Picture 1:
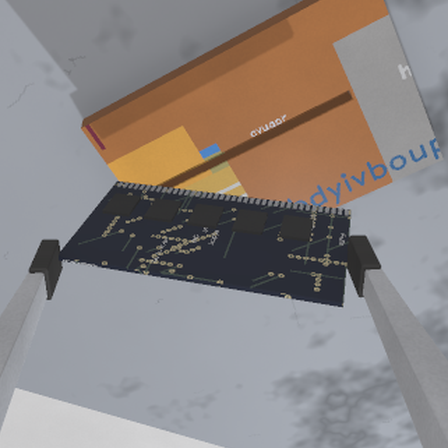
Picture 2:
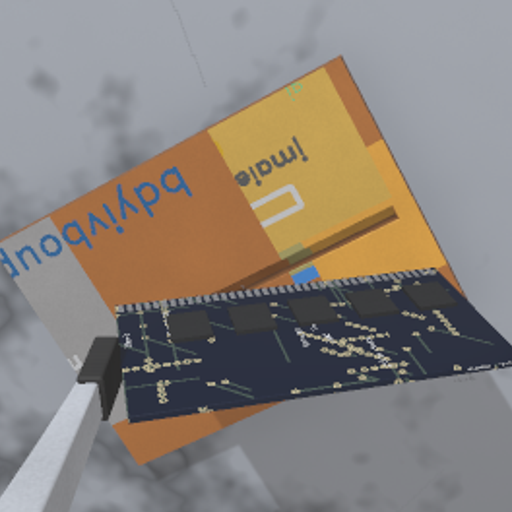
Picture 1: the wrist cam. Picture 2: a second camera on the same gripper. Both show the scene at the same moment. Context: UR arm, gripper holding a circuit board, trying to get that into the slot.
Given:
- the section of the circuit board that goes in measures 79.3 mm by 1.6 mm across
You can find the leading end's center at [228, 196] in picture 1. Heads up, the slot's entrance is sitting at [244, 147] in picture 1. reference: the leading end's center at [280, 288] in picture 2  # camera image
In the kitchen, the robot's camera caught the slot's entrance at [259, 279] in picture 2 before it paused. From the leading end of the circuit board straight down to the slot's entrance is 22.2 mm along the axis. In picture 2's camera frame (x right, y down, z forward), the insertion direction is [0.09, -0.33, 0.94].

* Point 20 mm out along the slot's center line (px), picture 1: [252, 176]
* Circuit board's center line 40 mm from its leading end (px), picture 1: [197, 265]
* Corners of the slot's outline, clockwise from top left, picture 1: [144, 191], [349, 90], [353, 99], [149, 198]
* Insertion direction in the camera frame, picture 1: [-0.03, -0.52, 0.85]
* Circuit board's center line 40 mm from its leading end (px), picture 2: [326, 371]
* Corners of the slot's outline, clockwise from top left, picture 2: [130, 334], [391, 206], [398, 219], [137, 345]
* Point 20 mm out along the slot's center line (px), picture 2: [249, 308]
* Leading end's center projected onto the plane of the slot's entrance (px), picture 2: [288, 257]
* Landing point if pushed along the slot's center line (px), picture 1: [222, 163]
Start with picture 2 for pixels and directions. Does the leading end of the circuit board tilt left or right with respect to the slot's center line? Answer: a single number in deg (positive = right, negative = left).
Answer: -19
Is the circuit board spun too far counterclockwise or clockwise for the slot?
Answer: Clockwise
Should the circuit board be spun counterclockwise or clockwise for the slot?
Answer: Counterclockwise
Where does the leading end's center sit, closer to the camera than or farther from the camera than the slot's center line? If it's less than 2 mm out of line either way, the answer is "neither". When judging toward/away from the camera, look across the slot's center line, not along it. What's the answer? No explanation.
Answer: Closer
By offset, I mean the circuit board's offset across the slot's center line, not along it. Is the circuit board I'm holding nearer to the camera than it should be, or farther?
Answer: It's nearer than it should be.
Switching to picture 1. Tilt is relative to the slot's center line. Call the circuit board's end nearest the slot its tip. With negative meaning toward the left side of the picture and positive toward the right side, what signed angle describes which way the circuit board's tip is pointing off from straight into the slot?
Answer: +17°
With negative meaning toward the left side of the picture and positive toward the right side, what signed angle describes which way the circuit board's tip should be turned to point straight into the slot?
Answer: -17°
